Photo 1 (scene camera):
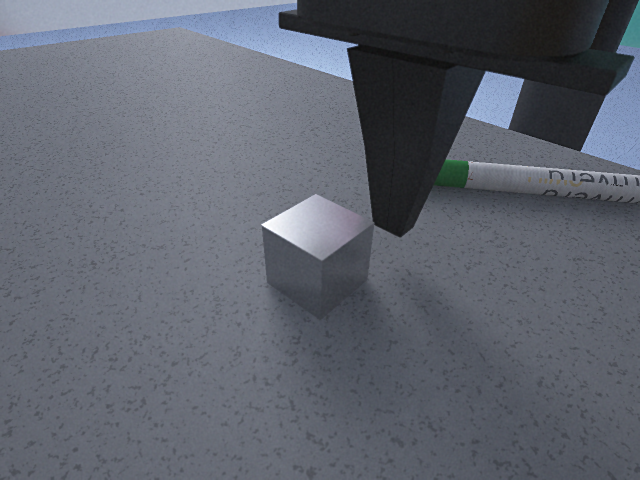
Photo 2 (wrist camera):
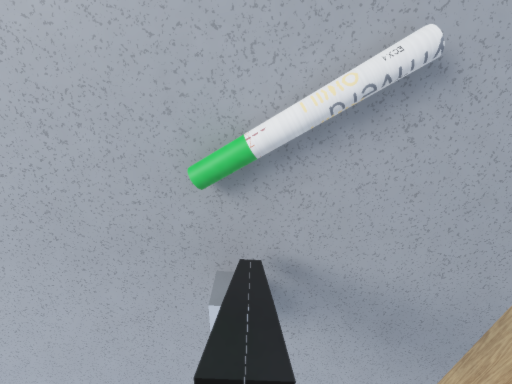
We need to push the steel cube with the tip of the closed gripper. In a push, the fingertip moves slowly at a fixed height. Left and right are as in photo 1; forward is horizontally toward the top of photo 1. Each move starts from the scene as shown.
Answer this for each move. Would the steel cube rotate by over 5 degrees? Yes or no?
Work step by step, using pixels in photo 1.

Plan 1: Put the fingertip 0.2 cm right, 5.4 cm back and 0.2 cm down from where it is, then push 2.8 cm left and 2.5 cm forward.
Center of mass: [317, 254]
Path: [419, 321] to [340, 273]
The line of the push goes through the center of mass.
That leaves almost no lever to turn it.
Answer: No

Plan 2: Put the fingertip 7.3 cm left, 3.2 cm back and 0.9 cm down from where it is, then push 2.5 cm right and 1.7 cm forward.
Center of mass: [317, 254]
Path: [224, 289] to [287, 263]
Looking along the push, its line passes 1.2 cm left of the center of mass.
Pushing on the left turns it clockwise.
Answer: Yes

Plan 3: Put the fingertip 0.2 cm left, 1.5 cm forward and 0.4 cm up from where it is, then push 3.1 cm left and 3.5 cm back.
Center of mass: [317, 254]
Path: [384, 202] to [321, 246]
The line of the push goes through the center of mass.
That leaves almost no lever to turn it.
Answer: No

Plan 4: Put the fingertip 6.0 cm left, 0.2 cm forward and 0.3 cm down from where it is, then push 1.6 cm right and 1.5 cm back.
Center of mass: [317, 254]
Path: [264, 229] to [297, 249]
The line of the push goes through the center of mass.
That leaves almost no lever to turn it.
Answer: No

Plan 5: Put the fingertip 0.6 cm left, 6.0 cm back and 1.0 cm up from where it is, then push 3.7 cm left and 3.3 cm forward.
Center of mass: [317, 254]
Path: [405, 312] to [297, 247]
Looking along the push, its line passes 1.0 cm left of the center of mass.
Pushing on the left turns it clockwise.
Answer: Yes
